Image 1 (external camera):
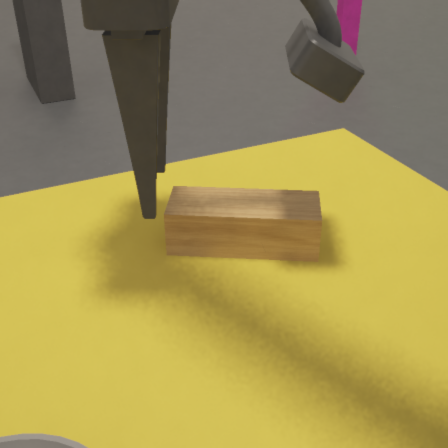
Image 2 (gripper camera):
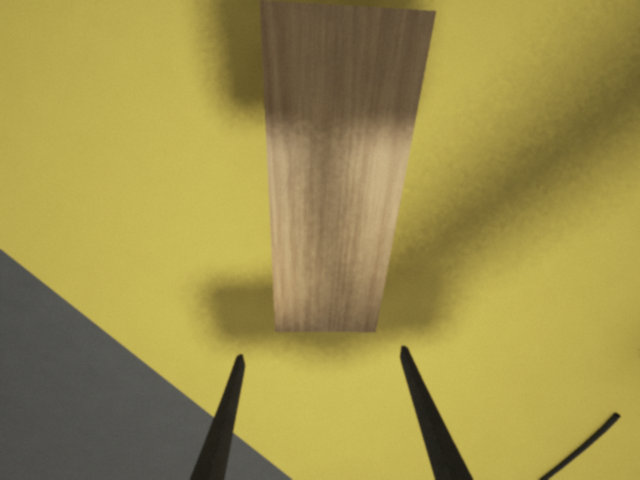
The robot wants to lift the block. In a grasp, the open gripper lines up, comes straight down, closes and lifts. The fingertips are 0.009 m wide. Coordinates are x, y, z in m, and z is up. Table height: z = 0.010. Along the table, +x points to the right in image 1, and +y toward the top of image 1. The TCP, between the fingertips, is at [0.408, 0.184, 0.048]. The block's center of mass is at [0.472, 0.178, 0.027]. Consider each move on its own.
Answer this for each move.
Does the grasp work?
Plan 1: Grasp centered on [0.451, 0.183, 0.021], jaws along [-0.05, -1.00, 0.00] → Yes.
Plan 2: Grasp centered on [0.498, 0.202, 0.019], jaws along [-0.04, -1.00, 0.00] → No.
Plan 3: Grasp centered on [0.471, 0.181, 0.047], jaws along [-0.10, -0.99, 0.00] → No.
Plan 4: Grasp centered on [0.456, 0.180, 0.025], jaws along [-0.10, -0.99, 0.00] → Yes.
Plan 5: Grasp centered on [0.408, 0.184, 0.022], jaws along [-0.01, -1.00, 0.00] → No.
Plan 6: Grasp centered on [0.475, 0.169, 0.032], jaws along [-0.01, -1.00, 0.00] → Yes.
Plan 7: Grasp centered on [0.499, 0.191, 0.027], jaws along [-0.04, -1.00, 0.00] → No.
